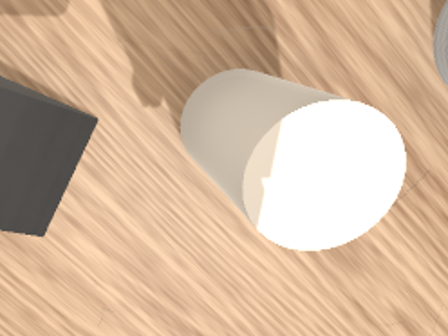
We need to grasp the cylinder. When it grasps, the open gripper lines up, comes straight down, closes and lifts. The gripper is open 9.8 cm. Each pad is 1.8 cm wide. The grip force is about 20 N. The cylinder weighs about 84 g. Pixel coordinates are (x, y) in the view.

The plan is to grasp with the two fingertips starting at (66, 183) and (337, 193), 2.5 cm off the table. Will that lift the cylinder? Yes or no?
No
